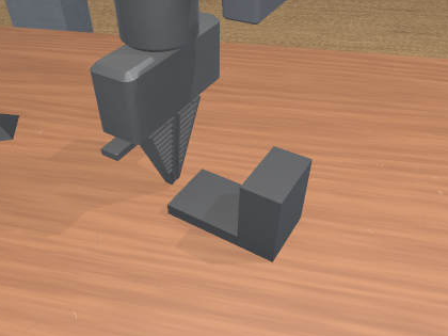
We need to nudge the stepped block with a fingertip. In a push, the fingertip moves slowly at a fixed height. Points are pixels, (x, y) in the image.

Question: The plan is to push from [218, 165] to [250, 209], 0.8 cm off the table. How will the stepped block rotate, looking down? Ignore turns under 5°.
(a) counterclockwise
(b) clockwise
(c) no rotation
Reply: a
